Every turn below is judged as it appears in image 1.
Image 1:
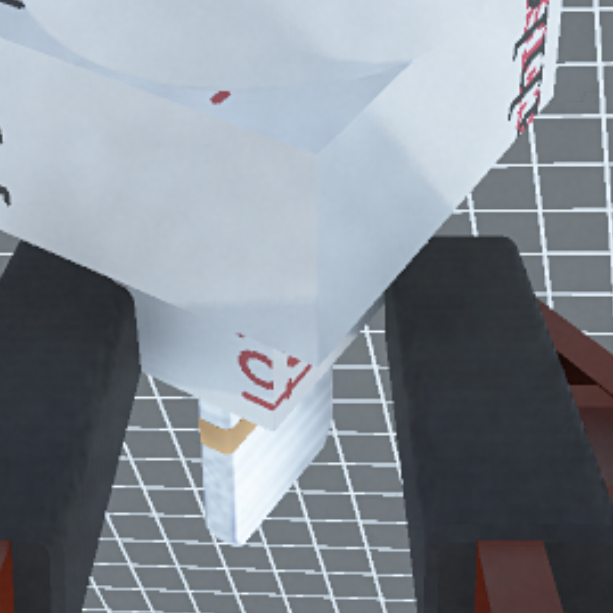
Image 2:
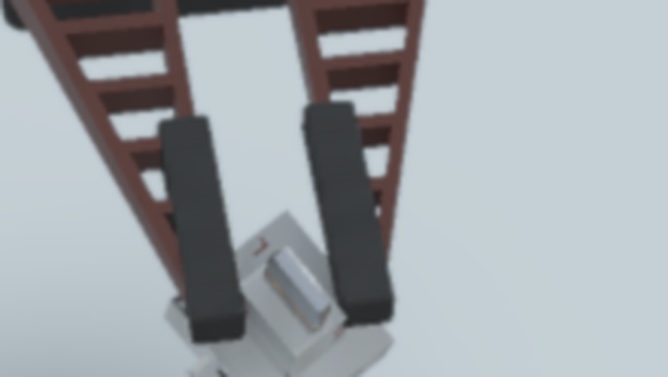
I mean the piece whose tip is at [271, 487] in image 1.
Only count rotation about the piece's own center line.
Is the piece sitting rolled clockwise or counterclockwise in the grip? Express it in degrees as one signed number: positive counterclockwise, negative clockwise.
-32
